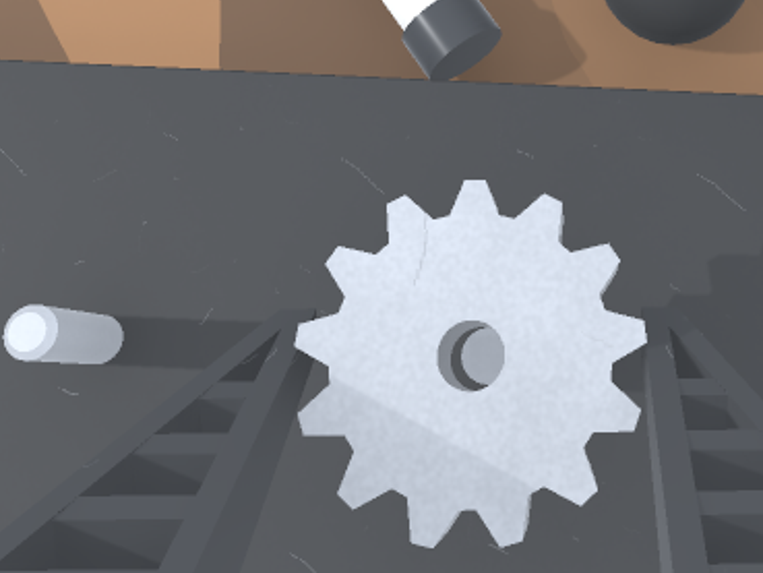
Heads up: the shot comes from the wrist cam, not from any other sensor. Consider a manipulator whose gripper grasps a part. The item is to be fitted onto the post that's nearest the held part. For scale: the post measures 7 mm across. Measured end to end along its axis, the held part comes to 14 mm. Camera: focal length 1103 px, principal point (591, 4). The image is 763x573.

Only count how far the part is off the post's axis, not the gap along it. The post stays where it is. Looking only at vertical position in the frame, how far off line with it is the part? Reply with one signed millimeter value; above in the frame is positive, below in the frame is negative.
-0.6 mm
